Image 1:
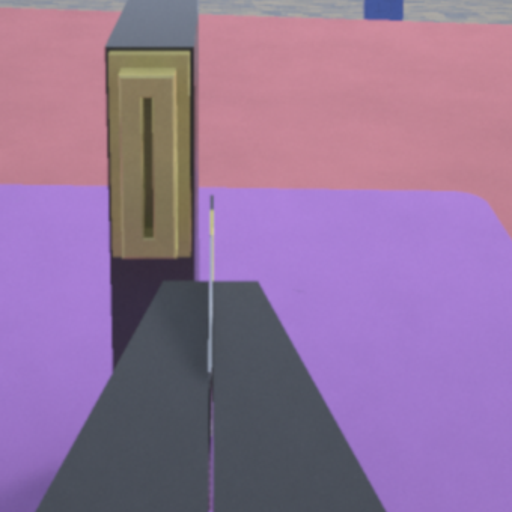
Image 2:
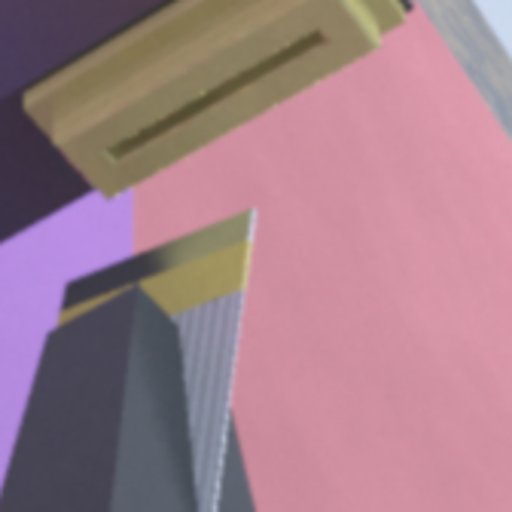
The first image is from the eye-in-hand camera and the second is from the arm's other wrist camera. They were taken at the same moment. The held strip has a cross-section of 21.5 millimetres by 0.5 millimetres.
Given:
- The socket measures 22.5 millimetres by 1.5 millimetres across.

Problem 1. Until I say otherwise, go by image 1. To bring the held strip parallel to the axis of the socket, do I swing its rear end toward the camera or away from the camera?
toward
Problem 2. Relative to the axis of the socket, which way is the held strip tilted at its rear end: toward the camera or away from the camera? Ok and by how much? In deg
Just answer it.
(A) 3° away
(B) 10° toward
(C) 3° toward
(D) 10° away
D
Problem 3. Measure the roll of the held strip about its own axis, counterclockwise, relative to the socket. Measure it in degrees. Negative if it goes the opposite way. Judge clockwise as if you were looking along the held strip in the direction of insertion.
0
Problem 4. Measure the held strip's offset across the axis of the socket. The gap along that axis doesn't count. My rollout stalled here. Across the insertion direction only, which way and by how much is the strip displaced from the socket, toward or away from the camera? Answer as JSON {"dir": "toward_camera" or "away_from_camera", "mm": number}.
{"dir": "away_from_camera", "mm": 12.1}
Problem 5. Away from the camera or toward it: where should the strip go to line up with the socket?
Toward it
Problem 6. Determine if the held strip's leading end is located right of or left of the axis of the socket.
right
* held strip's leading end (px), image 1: x=212, y=254
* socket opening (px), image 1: x=147, y=169
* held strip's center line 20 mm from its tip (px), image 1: x=211, y=348
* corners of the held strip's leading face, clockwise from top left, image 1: x=210, y=197, x=213, y=197, x=213, y=309, x=210, y=309
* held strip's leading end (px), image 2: x=157, y=247
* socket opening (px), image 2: x=214, y=98
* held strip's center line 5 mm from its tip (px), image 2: x=150, y=287
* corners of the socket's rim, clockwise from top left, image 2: x=106, y=152, x=317, y=30, x=327, y=42, x=116, y=163
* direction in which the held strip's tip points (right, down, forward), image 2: [0.15, -0.70, 0.70]
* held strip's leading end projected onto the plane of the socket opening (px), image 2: x=157, y=233
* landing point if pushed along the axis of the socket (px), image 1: x=212, y=248
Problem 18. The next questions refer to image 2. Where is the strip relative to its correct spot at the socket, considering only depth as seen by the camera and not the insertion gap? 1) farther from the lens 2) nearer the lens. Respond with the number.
1
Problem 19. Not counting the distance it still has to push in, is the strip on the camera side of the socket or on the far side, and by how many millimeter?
On the far side, 15.1 mm.
